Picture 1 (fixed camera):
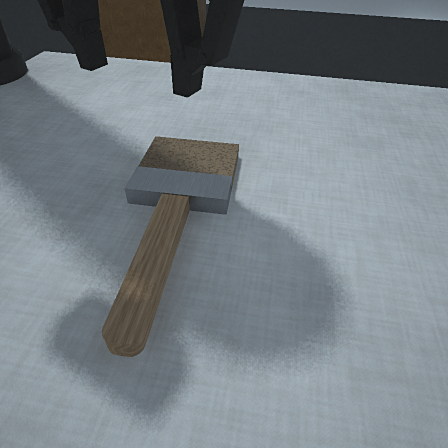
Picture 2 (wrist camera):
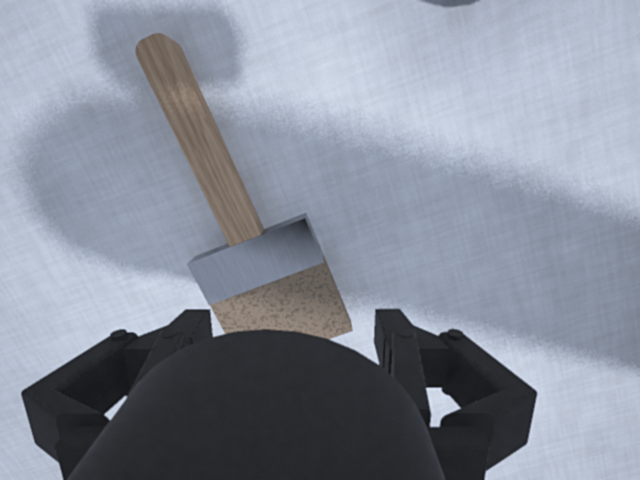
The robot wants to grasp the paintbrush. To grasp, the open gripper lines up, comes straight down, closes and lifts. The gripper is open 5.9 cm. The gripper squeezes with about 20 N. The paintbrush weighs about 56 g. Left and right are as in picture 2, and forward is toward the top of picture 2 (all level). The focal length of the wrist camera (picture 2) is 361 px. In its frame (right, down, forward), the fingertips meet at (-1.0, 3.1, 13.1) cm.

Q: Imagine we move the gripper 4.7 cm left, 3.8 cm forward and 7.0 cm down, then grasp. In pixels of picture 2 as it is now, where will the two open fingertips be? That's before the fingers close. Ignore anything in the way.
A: (154, 192) and (267, 192)

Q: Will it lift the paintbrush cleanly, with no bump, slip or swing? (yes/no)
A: yes
